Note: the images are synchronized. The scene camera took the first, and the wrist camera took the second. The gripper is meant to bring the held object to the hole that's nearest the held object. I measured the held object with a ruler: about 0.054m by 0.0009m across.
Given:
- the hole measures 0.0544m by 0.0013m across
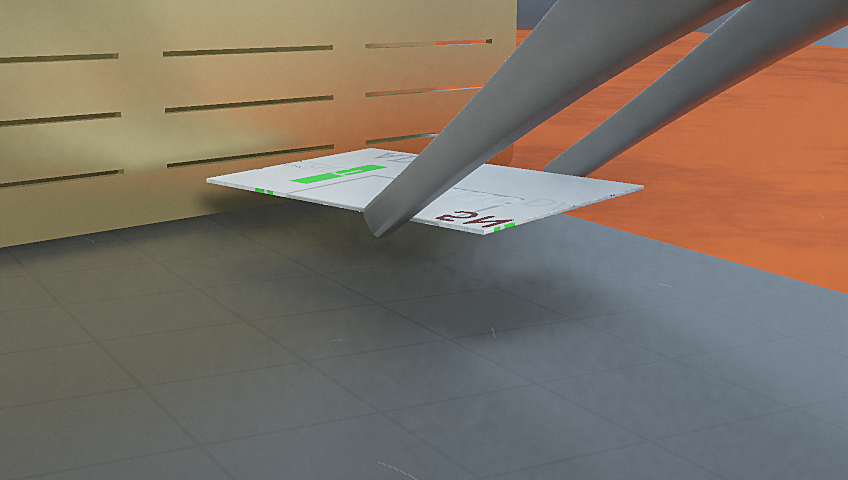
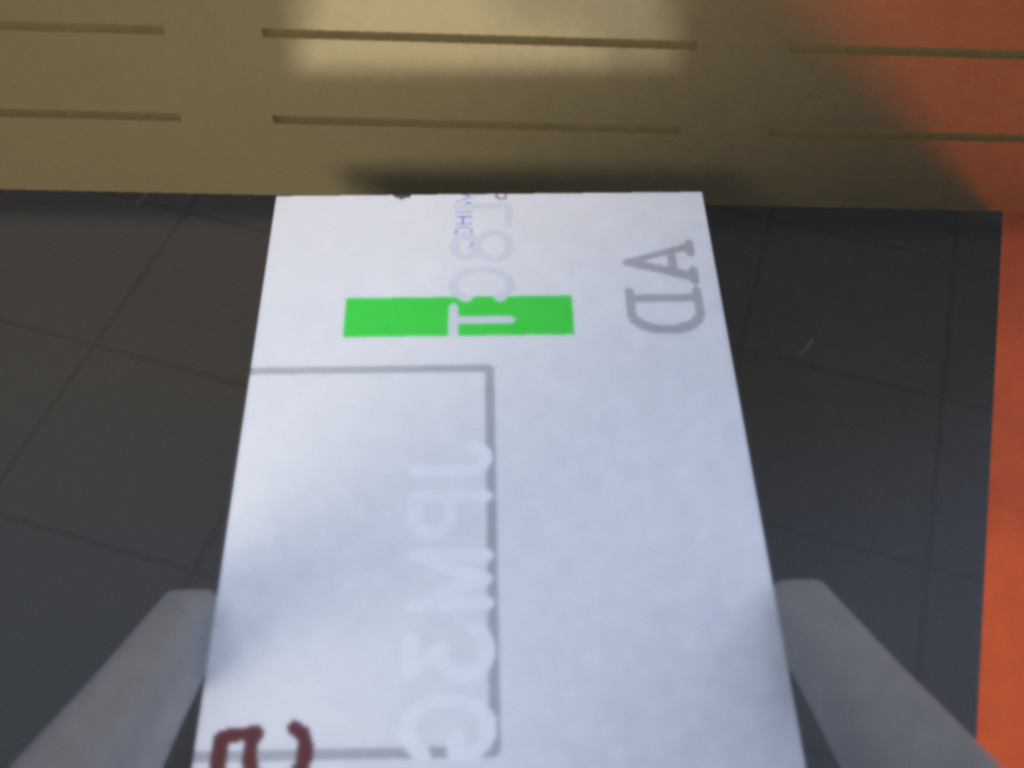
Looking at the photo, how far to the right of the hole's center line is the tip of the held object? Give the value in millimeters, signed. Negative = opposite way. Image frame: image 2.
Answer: 1.4
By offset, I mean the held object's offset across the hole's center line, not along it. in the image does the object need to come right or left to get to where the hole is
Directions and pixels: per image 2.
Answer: left
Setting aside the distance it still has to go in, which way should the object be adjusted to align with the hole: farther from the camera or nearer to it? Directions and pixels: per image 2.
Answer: Nearer
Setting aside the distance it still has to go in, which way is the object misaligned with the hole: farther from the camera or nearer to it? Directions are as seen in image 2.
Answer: Farther
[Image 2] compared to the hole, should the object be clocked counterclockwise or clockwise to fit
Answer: clockwise
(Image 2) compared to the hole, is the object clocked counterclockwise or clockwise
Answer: counterclockwise
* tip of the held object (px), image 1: (293, 163)
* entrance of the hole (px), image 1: (255, 155)
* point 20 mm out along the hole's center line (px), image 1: (307, 164)
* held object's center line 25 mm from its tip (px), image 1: (362, 175)
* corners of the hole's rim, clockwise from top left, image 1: (170, 163), (331, 144), (331, 149), (170, 168)
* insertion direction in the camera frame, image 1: [-0.73, -0.15, 0.66]
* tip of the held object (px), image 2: (489, 195)
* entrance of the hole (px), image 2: (478, 124)
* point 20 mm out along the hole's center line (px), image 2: (479, 227)
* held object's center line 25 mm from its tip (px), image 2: (492, 342)
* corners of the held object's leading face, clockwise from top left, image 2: (287, 195), (690, 191), (689, 196), (288, 200)
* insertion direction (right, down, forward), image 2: [-0.02, -0.77, 0.64]
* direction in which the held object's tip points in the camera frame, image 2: [-0.02, -0.77, 0.64]
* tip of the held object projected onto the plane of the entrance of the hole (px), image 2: (488, 129)
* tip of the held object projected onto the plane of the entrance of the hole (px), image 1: (260, 158)
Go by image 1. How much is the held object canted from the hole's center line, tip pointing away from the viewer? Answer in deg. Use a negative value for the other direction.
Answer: 0
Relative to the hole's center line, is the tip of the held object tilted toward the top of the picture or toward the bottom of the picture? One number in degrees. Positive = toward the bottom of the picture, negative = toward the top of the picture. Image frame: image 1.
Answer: 0
